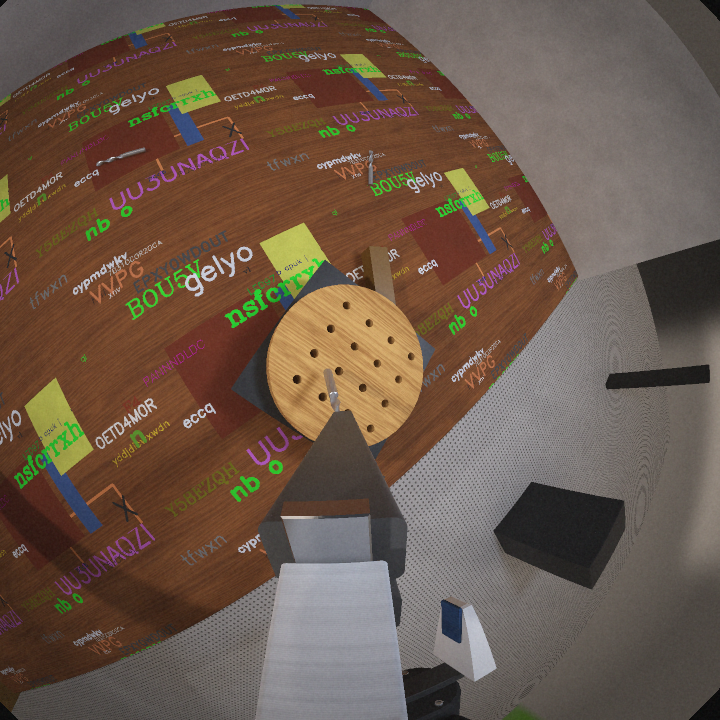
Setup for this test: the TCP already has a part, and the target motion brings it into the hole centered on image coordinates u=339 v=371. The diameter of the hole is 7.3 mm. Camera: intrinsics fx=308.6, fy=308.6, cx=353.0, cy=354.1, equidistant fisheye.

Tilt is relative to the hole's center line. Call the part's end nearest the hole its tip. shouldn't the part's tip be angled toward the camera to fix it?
yes
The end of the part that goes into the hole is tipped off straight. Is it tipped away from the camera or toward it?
away
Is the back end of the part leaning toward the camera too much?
Yes
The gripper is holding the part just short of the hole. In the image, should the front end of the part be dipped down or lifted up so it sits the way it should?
down
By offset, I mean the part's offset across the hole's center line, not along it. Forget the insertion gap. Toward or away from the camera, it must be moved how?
Away from the camera
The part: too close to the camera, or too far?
Too close
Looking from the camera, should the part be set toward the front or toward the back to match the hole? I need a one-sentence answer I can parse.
It should be set toward the back.
